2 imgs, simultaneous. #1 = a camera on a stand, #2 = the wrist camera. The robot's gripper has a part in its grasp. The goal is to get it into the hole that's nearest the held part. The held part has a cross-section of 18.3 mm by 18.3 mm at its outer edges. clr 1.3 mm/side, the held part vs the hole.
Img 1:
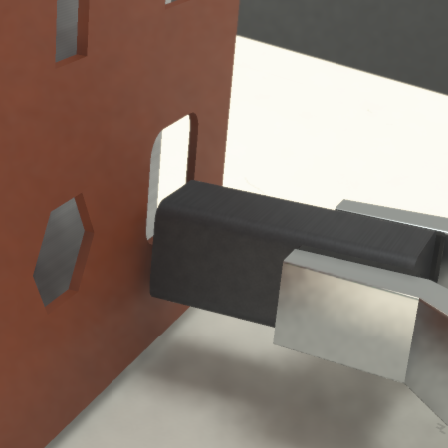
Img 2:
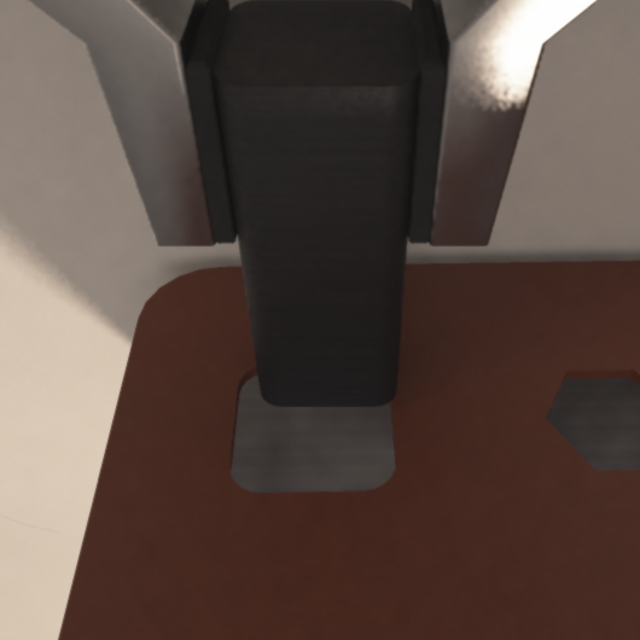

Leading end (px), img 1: [173, 237]
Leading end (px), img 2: [329, 354]
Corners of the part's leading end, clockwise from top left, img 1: [155, 203], [197, 176], [188, 267], [148, 301]
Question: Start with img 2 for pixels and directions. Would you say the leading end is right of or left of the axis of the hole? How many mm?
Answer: Right, 3 mm
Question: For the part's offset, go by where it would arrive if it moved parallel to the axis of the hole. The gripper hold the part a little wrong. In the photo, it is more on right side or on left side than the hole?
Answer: Right side
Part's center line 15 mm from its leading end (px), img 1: [251, 255]
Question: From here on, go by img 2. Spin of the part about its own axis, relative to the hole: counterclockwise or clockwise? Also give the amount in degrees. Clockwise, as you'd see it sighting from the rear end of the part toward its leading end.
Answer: Clockwise, 1°
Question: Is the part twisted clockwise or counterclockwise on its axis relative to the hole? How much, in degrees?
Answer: Clockwise, 1°
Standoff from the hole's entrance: 2 mm
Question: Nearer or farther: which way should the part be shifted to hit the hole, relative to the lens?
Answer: Nearer
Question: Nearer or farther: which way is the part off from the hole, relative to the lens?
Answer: Farther
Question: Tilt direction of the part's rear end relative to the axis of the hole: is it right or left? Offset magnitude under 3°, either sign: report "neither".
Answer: neither
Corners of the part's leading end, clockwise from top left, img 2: [268, 308], [392, 308], [398, 406], [258, 406]
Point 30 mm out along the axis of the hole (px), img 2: [302, 244]
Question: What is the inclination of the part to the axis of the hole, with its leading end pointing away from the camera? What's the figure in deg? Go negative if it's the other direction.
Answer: 0
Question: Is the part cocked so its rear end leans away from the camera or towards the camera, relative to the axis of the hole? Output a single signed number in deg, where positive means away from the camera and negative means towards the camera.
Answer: 0
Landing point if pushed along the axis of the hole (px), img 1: [164, 235]
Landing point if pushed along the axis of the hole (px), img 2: [329, 362]
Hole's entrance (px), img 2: [313, 422]
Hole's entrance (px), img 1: [173, 177]
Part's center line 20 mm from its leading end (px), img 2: [325, 242]
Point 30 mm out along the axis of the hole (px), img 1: [335, 212]
